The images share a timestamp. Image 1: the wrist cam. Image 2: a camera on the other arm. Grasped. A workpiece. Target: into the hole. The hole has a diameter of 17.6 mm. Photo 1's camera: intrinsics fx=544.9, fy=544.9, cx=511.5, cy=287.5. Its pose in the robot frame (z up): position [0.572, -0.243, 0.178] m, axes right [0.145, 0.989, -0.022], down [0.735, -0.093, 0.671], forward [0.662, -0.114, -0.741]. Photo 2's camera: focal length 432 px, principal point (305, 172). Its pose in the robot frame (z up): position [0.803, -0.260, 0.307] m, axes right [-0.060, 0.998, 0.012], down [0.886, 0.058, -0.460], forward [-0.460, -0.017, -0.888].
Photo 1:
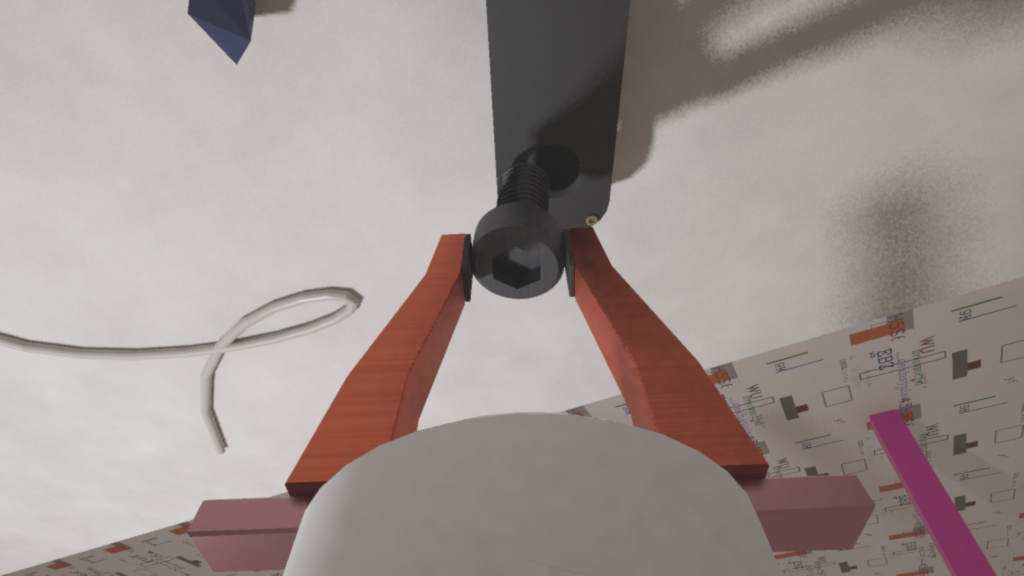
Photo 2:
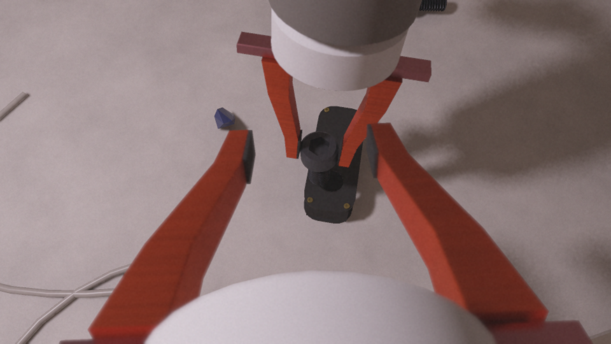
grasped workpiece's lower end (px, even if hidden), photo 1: (524, 183)
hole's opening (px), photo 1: (553, 171)
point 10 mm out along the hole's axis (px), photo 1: (554, 187)
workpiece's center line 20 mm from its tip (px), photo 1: (521, 220)
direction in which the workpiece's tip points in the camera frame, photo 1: [0.07, -0.67, 0.74]
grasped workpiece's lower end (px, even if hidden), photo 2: (319, 176)
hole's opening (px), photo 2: (331, 180)
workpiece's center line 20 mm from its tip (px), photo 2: (319, 162)
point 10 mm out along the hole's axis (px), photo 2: (332, 173)
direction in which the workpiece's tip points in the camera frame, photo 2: [0.03, 0.47, 0.88]
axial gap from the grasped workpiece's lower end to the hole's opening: 5.2 mm
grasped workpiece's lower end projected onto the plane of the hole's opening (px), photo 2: (319, 179)
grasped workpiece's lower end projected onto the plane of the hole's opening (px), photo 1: (524, 174)

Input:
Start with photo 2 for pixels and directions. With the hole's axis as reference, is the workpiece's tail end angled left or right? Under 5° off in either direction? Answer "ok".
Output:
ok

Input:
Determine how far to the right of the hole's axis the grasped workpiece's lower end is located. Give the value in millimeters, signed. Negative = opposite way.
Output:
-9.2

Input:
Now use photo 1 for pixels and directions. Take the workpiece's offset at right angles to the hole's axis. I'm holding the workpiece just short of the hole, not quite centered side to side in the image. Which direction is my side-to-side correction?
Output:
Rightward.

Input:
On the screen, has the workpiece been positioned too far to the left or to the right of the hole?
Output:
It has been positioned too far to the left.
